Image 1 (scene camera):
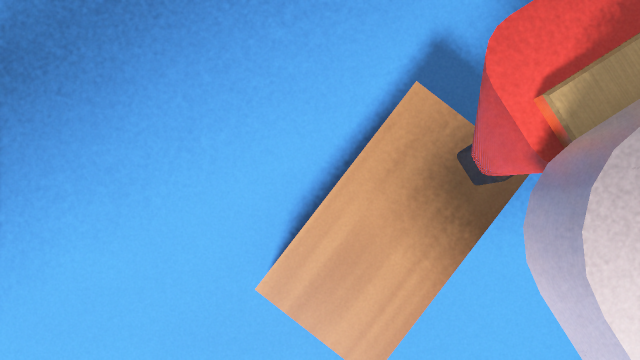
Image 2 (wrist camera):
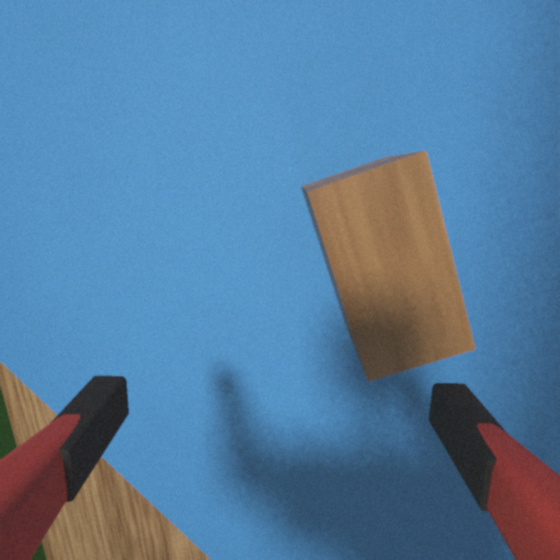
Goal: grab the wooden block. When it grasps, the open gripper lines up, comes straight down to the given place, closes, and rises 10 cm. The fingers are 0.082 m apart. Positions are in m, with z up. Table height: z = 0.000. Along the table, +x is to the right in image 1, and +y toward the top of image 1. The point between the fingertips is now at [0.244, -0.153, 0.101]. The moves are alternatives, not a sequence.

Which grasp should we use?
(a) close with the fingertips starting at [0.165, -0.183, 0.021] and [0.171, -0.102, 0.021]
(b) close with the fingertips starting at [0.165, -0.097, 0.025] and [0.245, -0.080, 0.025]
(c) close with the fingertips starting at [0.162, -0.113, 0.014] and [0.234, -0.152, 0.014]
(c)

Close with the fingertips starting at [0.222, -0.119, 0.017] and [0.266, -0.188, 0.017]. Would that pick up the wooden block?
No

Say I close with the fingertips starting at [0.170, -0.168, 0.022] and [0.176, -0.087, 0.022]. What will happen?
It slips out as the fingers close.

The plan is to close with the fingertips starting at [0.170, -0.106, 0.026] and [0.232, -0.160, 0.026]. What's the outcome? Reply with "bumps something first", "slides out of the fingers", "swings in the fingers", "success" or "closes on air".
success

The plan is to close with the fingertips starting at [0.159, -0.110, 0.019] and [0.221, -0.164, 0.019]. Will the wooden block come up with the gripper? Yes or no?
Yes

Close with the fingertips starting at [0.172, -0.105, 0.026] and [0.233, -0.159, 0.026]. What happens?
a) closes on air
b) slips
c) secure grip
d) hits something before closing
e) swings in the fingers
c

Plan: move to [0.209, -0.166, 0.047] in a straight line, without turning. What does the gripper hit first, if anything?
The wooden block

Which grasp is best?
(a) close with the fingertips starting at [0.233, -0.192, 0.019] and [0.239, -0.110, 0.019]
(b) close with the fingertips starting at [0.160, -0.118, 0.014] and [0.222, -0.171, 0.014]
(b)

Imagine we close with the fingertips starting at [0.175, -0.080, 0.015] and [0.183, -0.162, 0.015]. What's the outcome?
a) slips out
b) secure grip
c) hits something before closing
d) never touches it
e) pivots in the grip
c

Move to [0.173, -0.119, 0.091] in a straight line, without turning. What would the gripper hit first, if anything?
Nothing
